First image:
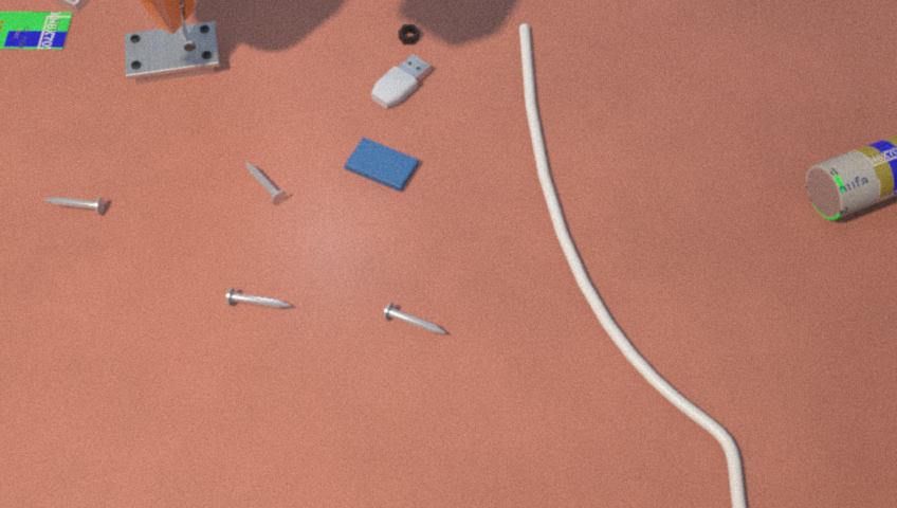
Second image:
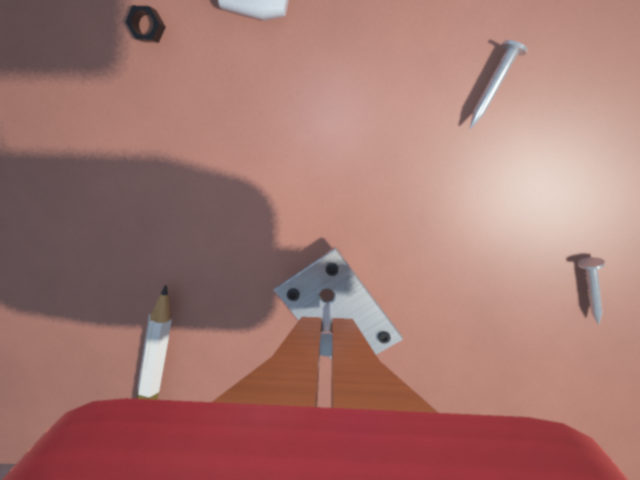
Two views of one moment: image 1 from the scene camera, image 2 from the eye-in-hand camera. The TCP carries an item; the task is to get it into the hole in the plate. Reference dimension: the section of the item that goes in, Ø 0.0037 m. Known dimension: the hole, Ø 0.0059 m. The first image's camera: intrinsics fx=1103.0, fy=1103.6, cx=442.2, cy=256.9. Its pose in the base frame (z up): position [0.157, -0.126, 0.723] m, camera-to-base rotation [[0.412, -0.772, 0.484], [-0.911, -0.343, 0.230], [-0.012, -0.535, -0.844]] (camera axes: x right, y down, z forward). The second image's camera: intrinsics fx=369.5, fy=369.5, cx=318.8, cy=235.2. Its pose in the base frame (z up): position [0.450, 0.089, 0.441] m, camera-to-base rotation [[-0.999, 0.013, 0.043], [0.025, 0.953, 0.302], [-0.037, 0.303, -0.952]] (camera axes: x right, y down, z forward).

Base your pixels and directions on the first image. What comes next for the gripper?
It's lined up and straight, so slide it straight in.
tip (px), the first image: [186, 42]
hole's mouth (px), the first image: [189, 46]
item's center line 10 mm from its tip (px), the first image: [182, 27]
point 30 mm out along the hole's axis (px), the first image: [176, 2]
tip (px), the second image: [327, 301]
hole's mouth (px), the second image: [326, 296]
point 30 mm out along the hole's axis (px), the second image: [325, 342]
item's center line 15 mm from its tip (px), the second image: [326, 323]
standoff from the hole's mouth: 3.0 mm
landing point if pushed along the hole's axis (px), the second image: [327, 298]
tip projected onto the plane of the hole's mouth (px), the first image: [188, 46]
